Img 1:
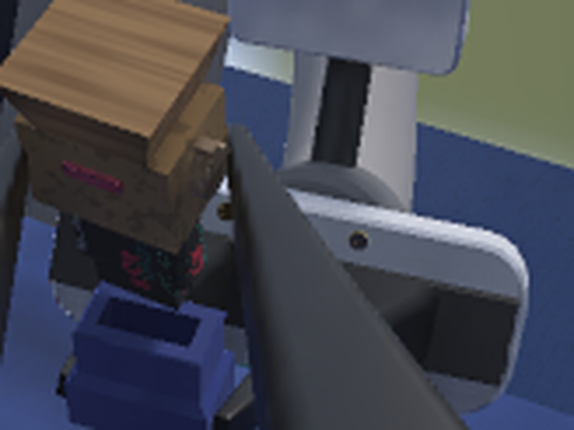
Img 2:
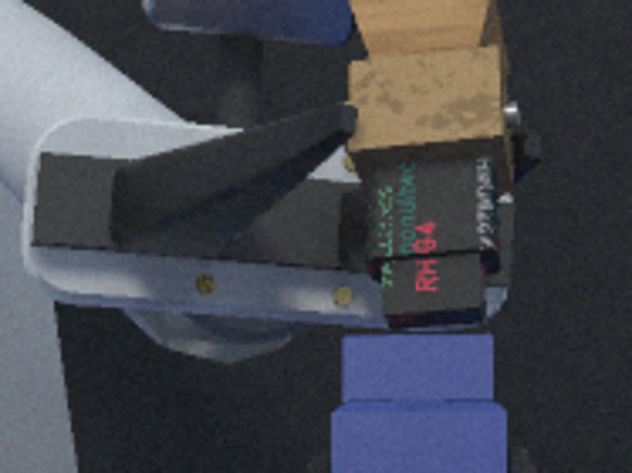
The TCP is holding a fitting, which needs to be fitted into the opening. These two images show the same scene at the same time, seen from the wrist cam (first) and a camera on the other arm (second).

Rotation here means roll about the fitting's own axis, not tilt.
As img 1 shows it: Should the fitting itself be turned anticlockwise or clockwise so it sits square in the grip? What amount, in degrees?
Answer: Anticlockwise, 29 degrees
